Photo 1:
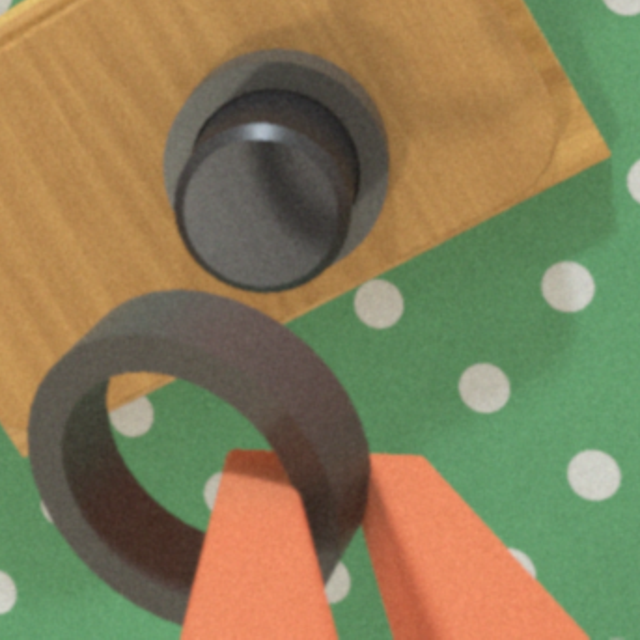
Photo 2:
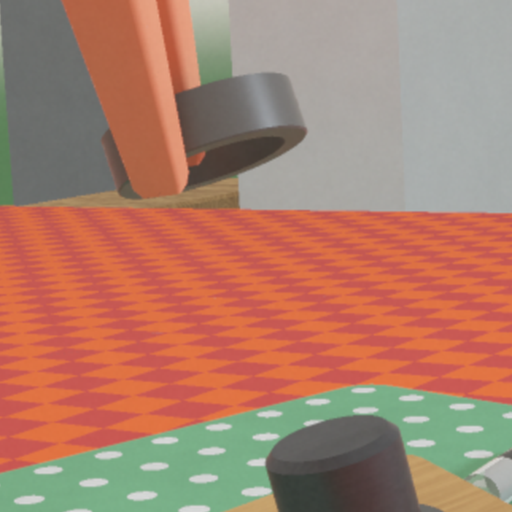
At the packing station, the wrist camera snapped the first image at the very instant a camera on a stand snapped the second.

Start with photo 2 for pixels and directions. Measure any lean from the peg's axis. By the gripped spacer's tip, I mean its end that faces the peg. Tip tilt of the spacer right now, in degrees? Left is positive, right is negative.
-3.3°

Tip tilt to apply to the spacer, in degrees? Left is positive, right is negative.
+3.3°

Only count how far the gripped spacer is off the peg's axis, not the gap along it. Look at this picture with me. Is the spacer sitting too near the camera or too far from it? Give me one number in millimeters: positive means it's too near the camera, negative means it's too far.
-0.9 mm

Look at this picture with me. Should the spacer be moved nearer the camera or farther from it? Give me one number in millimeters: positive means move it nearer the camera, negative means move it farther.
+0.9 mm

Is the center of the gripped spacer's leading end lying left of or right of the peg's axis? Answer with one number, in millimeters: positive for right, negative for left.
-6.5

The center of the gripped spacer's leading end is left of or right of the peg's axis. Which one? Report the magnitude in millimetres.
Left, 6.5 mm

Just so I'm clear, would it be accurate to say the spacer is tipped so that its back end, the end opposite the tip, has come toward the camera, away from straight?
No

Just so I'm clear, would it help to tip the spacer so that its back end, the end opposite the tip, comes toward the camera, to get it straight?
Yes

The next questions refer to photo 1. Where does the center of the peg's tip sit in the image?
(260, 213)

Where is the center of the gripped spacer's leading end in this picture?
(216, 435)

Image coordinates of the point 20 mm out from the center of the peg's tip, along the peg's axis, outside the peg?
(241, 268)

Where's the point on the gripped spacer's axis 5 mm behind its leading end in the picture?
(193, 464)

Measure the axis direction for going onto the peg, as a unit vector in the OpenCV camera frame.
[0.17, -0.23, 0.96]

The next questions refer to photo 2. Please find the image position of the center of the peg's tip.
(329, 437)

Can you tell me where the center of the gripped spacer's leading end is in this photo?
(213, 164)

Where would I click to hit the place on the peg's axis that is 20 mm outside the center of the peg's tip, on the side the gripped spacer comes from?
(298, 321)

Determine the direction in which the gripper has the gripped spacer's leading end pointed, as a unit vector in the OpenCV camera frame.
[0.31, 0.94, -0.13]

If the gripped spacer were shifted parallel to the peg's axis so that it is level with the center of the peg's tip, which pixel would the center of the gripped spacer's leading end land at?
(290, 446)

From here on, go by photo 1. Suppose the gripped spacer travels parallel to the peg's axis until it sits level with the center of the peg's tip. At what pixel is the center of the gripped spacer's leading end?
(266, 262)

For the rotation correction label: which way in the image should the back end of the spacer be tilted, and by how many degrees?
Right, 14.2°

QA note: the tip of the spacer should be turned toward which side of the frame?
Left
